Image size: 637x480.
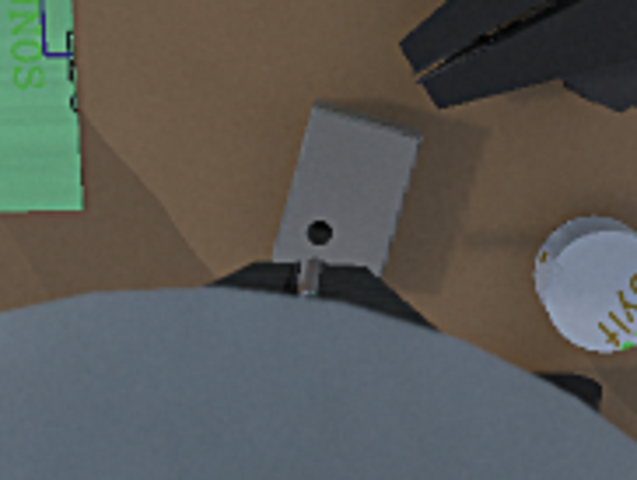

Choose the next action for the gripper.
Shift the held drill bit 3.2 mm toward the top of the picture. Then push it straight in.
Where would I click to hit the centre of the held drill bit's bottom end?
(315, 267)
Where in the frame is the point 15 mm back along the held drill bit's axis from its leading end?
(312, 287)
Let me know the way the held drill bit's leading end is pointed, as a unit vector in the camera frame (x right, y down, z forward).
[0.02, -0.13, 0.99]
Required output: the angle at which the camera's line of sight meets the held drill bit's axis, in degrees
13
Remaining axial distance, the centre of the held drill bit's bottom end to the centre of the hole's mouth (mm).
Can't tell exactly when looking along the axis: probably 0 to 22 mm. A look from the side would help.
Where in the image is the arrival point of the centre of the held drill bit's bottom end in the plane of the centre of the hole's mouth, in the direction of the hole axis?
(318, 248)
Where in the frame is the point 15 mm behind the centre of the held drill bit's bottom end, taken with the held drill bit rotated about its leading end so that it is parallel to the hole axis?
(312, 288)
